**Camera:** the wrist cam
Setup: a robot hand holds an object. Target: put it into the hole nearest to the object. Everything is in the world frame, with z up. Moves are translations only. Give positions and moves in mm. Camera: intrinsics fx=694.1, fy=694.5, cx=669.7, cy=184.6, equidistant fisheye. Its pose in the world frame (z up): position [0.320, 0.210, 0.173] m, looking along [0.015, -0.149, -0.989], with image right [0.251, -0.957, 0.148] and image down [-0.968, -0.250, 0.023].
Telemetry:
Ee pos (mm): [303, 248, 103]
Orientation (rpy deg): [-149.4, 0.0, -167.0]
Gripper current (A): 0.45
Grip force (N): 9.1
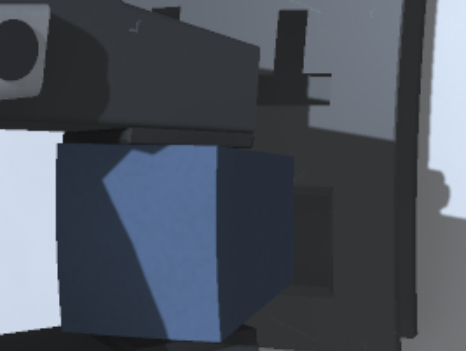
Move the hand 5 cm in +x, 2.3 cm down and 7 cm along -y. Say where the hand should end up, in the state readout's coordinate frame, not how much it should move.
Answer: [353, 178, 80]
